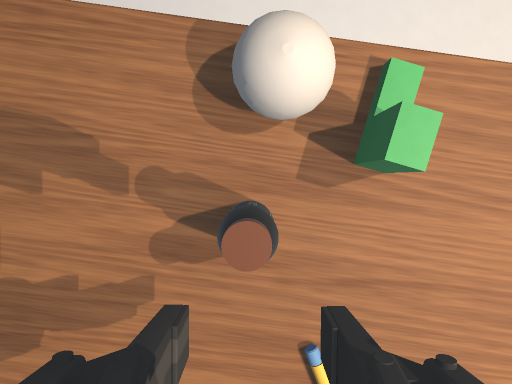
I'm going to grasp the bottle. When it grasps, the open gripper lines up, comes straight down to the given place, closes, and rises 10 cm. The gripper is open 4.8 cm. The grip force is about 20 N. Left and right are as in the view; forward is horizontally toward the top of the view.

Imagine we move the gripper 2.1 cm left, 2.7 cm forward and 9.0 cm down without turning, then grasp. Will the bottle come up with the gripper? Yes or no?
No
